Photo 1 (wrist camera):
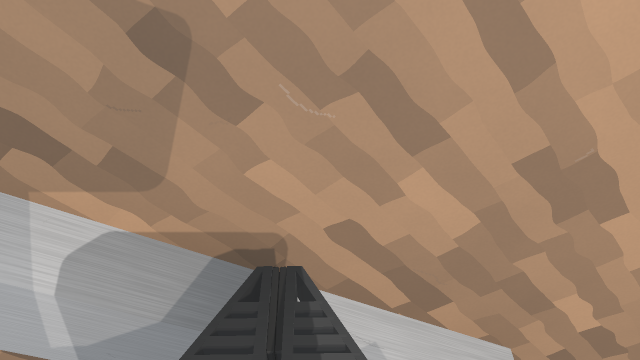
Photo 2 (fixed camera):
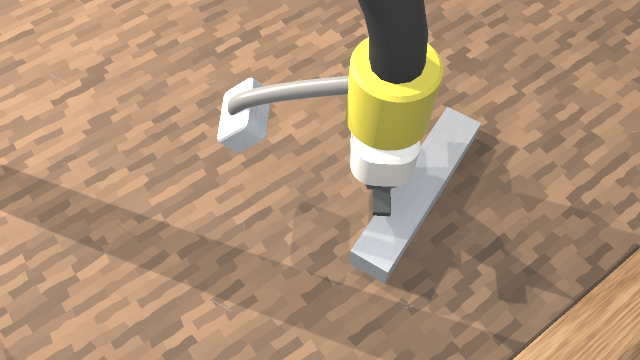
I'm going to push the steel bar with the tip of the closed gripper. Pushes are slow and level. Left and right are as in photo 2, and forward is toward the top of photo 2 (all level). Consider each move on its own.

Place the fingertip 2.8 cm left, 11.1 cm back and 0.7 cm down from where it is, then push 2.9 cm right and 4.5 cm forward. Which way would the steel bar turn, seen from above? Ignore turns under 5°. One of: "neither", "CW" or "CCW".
neither

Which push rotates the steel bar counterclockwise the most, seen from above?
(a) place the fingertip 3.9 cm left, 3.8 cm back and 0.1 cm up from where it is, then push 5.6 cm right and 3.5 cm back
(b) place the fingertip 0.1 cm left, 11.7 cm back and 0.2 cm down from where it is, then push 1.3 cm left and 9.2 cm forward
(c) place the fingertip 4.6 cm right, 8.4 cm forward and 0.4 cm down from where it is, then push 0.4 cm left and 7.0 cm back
(a)

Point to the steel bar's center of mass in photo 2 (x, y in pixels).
[417, 189]
